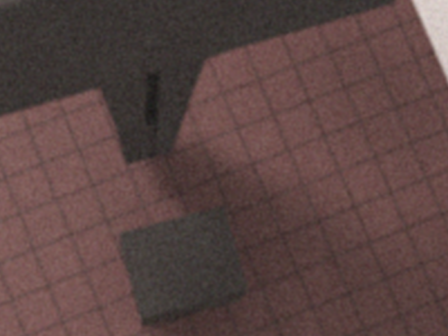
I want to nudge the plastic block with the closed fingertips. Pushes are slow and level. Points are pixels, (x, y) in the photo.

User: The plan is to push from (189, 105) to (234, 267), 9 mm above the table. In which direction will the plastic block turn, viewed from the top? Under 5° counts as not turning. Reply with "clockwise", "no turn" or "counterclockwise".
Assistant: clockwise

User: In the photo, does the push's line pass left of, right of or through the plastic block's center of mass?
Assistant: Right of it

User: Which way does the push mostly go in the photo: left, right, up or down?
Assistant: down
